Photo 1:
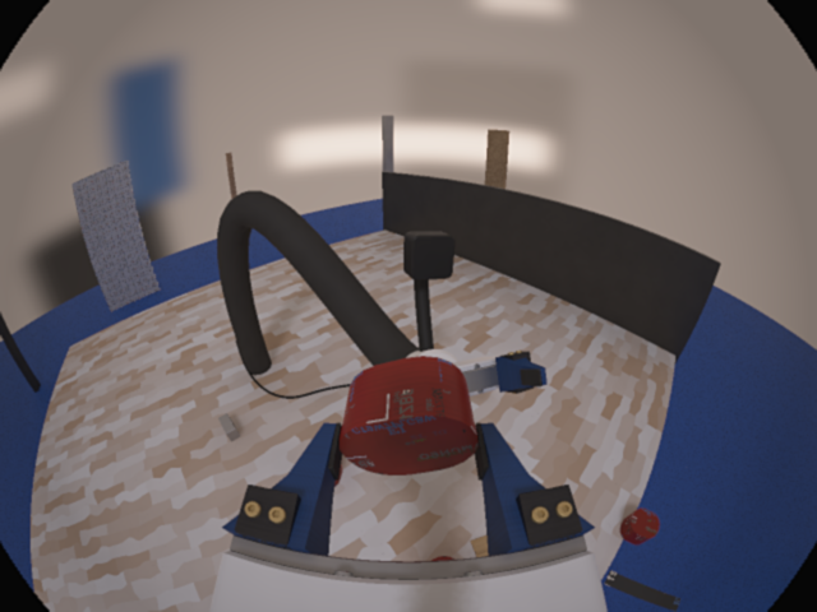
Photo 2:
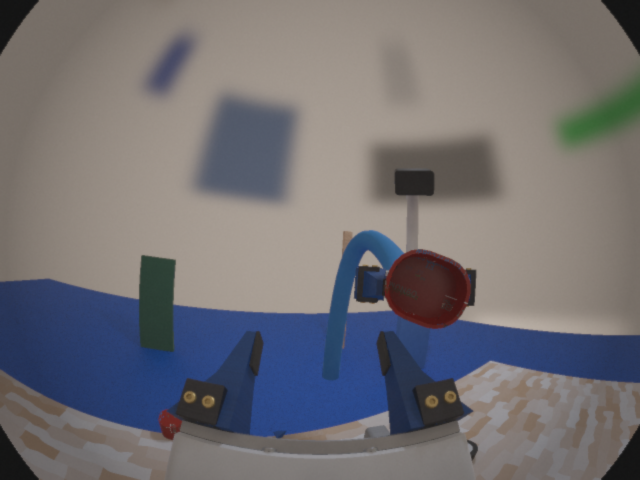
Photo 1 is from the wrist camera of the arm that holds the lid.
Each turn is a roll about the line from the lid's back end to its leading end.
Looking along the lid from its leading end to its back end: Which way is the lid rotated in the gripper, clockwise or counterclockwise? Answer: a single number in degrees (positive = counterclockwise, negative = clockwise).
-18
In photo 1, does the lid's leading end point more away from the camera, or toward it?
away
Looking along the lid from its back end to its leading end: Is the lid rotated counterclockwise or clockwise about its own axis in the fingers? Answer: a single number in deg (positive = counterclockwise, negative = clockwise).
+18
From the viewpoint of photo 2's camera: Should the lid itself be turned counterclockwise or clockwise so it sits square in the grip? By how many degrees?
18° counterclockwise
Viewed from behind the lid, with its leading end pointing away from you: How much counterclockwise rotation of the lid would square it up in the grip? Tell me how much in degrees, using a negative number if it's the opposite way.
-18
